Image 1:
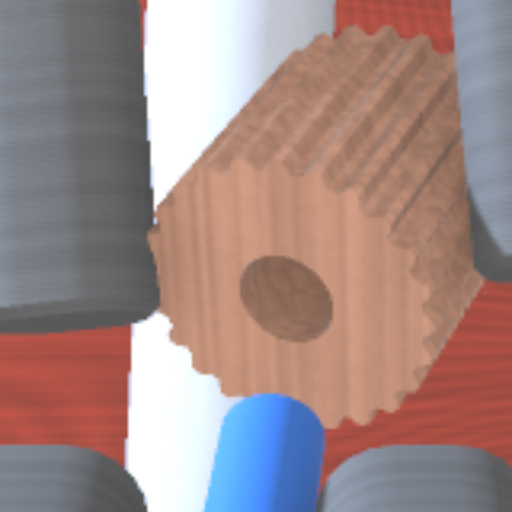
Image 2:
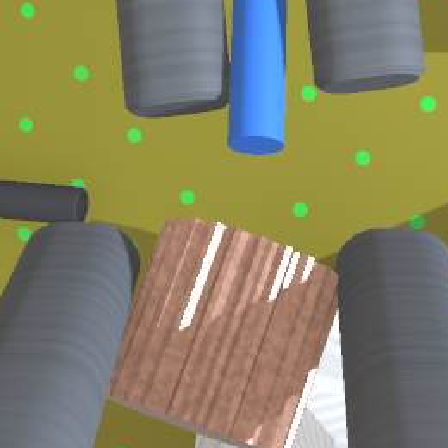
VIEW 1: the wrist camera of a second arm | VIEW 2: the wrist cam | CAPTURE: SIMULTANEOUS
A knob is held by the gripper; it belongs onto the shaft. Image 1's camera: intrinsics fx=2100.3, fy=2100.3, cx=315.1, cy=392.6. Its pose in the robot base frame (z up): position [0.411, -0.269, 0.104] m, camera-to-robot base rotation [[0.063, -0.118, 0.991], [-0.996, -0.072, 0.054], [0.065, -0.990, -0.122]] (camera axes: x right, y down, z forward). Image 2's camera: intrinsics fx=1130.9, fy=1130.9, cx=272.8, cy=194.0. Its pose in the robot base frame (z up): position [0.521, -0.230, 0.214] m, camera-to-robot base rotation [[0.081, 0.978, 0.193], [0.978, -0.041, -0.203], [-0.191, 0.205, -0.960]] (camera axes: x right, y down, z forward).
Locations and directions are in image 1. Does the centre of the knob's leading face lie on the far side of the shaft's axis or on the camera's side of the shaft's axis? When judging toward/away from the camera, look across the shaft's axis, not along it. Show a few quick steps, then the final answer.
Image 1: leading end at (286, 299), shaft at (272, 436)
Image 2: leading end at (254, 255), shaft at (255, 145)
Let g be the gap along the axis, d the offset away from image 1's camera, and s the offset to the right in image 1
s ≈ -0.7 mm
In image 1 it looks 9.3 mm out along the axis: 0.6 g - 0.8 d = 9.3
In image 2 it looks 12.3 mm out along the axis: 0.94 g + 0.31 d + 0.12 s = 12.3
Solving: g = 13.6 mm, d = -1.4 mm
So: camera's side

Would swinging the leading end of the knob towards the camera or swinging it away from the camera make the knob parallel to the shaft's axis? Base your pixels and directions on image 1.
towards

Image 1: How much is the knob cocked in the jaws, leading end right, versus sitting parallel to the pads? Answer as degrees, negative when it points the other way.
-18
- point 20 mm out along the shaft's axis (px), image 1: (301, 267)
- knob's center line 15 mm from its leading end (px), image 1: (367, 190)
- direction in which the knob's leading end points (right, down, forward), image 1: [-0.38, 0.56, -0.73]
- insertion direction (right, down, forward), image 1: [-0.09, 0.58, -0.81]
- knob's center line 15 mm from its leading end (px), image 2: (209, 382)
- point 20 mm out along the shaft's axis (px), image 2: (251, 313)
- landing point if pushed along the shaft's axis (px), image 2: (257, 141)
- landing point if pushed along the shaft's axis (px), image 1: (264, 417)
